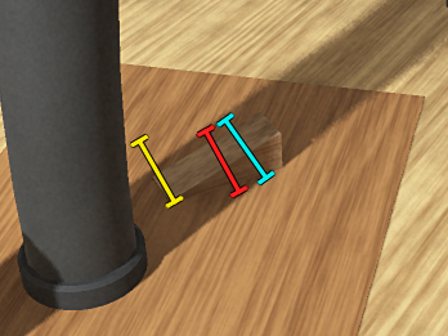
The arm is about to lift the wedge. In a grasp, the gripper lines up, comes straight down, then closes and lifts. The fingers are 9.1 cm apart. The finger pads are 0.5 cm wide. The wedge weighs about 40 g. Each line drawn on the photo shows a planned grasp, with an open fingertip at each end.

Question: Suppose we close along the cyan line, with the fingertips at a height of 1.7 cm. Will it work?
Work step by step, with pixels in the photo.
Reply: Open fingertips: (225, 120) and (266, 177)
Way in: clear.
The fingers overlap it by 1.1 cm from their tips.
Width at the pads: 3.7 cm
Once gripped, the pads press on it head-on.
Weight: about 40 g
Center of mass: (232, 157), 1.1 cm horizontally from the middle of where it's gripped
The pads can hold that.
Answer: Yes.
